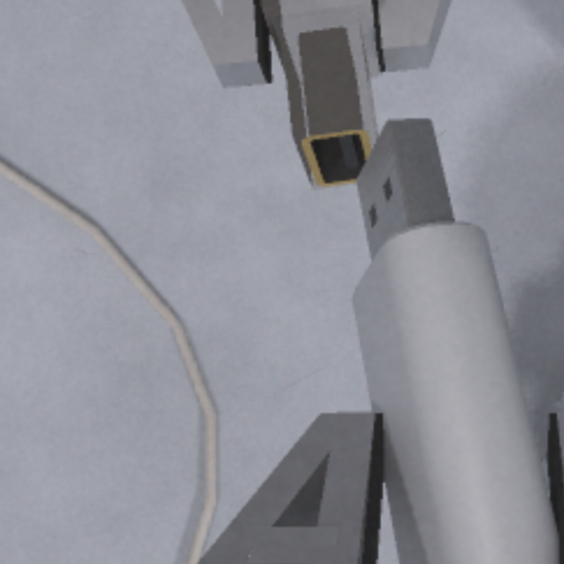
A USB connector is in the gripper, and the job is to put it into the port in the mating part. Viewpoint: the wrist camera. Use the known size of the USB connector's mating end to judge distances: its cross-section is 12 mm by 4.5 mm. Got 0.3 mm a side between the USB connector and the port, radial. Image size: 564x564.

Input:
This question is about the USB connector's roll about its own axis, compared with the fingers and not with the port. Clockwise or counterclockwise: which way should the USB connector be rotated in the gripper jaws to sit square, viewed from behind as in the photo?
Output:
Counterclockwise
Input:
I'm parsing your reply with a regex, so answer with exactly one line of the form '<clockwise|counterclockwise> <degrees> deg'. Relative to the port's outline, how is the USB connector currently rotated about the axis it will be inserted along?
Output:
clockwise 20 deg
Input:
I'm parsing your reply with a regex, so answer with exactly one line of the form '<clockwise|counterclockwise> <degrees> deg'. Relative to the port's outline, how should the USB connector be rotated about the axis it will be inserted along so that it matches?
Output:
counterclockwise 20 deg
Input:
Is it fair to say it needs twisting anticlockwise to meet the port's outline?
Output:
Yes
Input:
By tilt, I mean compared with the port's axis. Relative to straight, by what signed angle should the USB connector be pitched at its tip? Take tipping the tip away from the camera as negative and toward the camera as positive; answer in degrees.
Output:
+5°
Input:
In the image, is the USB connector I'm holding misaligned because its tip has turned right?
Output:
No
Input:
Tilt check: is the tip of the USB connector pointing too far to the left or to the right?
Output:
left
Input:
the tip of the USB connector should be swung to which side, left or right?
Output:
right
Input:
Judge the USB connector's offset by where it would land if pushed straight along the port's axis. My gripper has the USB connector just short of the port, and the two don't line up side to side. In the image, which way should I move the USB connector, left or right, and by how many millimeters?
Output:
Left, 5 mm
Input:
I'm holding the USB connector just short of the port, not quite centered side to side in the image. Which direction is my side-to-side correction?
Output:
Leftward.
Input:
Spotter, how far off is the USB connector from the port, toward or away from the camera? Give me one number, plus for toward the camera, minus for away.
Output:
+9 mm
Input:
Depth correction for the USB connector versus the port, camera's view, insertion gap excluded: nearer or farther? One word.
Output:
farther
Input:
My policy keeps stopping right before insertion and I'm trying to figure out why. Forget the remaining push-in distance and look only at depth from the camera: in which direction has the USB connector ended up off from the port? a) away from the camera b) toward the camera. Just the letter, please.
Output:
b
